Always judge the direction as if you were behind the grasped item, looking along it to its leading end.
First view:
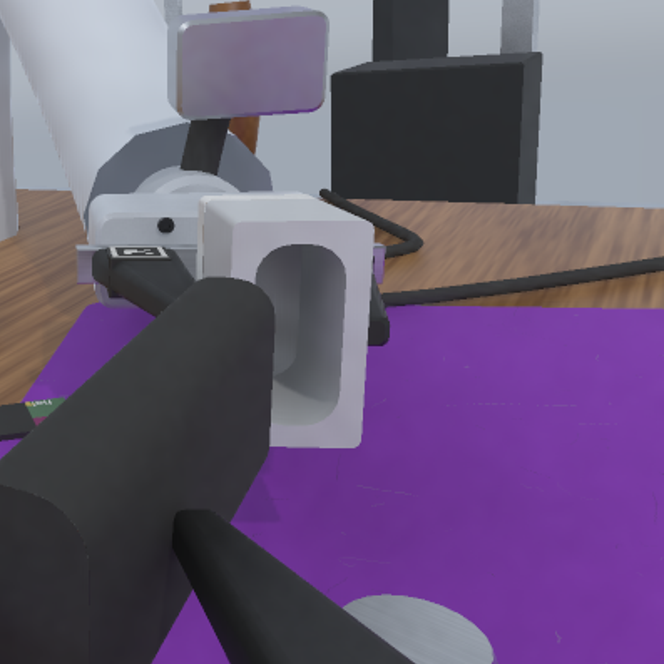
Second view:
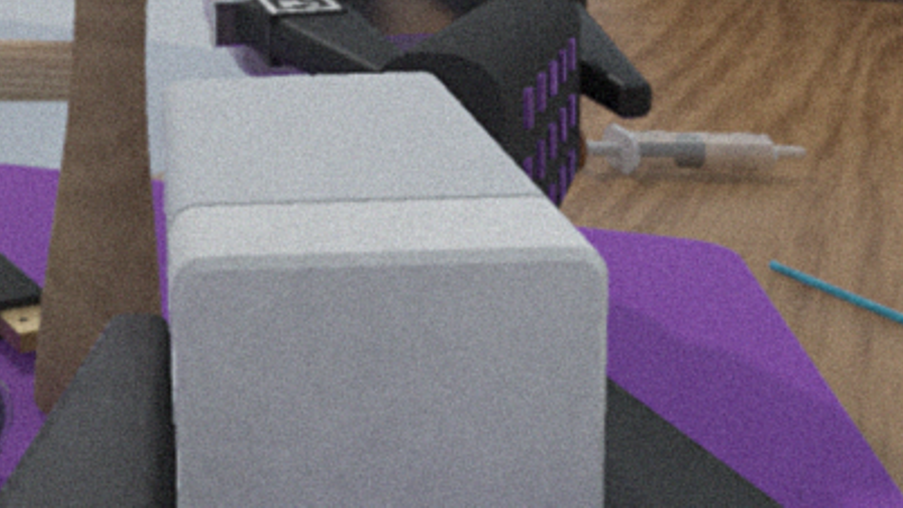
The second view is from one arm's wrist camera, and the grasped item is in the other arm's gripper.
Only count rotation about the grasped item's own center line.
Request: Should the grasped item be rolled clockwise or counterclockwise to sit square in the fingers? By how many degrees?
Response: clockwise, 2.0°
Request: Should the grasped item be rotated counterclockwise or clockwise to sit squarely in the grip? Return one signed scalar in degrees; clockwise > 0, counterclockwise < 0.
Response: +2.0
